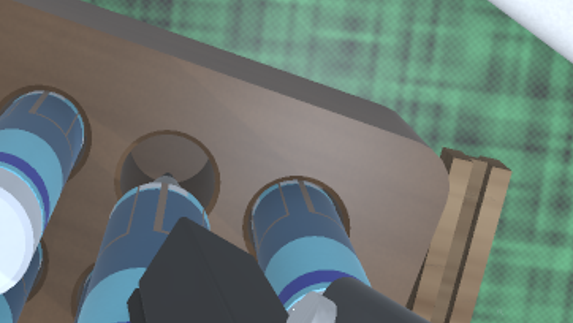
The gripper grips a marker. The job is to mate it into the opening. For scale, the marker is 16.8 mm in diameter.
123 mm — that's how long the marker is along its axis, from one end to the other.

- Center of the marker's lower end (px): [167, 176]
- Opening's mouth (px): [167, 182]
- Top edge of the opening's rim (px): [167, 135]
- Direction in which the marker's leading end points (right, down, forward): [0.12, -0.17, 0.98]
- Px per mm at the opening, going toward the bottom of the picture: 5.0
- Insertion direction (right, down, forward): [0.09, -0.13, 0.99]
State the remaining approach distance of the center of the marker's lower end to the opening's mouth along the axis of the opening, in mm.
Can't tell exactly from nearly end-on: probably 0 to 10 mm. A look from the side would help.
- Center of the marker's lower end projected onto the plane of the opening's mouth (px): [168, 171]
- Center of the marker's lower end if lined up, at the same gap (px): [166, 187]
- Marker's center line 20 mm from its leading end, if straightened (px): [165, 200]
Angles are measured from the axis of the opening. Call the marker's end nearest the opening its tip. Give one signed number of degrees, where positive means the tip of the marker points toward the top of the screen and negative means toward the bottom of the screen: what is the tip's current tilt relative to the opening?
2
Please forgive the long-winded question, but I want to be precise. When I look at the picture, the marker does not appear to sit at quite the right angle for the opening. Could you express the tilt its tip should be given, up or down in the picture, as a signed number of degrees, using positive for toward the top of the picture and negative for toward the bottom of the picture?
-2°
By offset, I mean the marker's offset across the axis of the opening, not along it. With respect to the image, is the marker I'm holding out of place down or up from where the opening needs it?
up
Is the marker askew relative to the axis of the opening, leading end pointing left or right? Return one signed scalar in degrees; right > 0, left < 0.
1
